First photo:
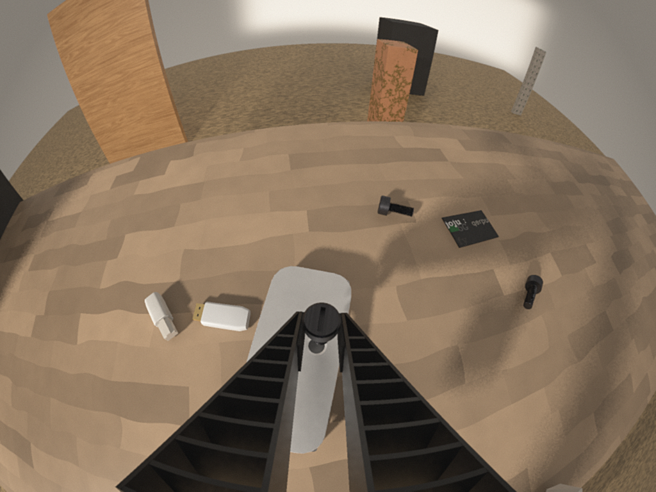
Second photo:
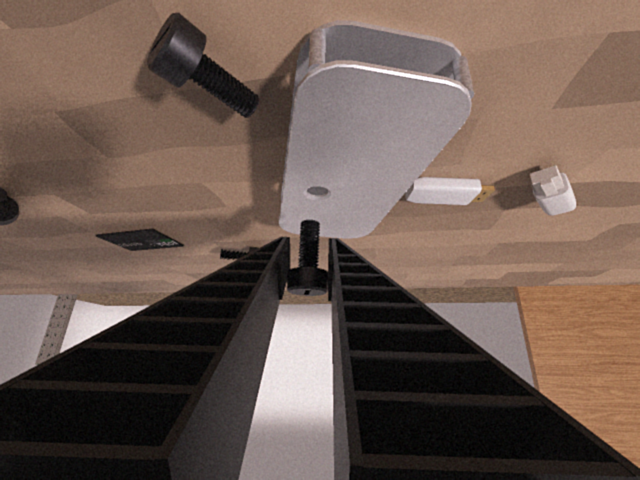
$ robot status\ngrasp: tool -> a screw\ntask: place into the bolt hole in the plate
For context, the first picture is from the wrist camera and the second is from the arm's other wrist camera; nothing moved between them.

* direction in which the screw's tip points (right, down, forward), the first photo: [-0.03, 0.58, 0.81]
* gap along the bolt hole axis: 16 mm
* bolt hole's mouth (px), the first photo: [316, 345]
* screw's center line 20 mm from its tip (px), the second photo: [308, 262]
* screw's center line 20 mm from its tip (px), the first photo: [321, 327]

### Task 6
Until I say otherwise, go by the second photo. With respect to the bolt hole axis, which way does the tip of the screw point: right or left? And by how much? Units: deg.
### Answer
0°
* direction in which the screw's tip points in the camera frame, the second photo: [0.03, -0.94, 0.34]
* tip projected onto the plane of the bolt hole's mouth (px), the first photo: [321, 343]
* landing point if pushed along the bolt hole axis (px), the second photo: [311, 194]

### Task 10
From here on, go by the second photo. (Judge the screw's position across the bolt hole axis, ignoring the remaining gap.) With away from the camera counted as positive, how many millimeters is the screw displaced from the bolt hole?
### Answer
2 mm

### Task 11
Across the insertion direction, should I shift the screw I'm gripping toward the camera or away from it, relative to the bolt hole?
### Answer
I should shift it toward the camera.
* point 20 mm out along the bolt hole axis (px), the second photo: [316, 229]

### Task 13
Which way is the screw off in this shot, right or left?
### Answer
It's off to the left.
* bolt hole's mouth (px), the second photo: [317, 193]
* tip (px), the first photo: [321, 337]
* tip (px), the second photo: [310, 223]

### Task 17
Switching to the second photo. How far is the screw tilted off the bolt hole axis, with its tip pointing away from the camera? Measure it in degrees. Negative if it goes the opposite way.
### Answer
-1

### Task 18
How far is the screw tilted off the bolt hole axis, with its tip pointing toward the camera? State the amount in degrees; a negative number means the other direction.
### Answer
1
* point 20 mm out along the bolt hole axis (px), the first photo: [315, 338]

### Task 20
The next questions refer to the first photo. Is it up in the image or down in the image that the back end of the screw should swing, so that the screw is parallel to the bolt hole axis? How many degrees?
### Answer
down, 1°

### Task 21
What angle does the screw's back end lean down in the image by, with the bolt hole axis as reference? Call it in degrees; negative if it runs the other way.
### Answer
-1
